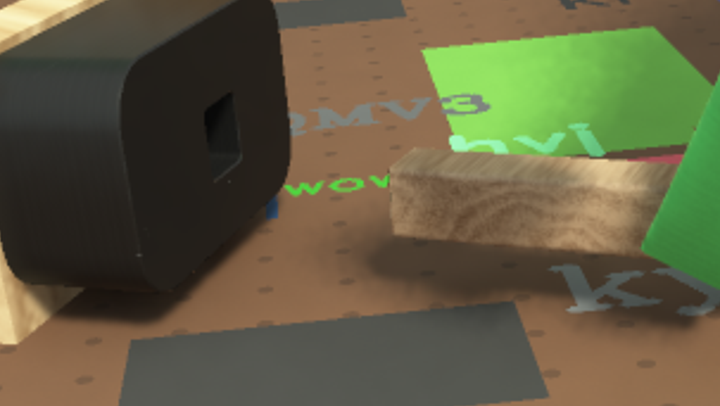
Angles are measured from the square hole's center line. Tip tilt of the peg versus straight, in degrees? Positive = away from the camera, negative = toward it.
+4.5°
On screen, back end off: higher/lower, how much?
Lower, 1.8°
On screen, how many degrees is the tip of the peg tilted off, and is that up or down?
1.8°, up
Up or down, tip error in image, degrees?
Up 1.8°
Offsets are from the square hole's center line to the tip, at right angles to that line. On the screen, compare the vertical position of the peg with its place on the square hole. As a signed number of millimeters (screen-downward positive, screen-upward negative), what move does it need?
-8.5 mm
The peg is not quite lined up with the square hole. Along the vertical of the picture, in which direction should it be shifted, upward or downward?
Upward
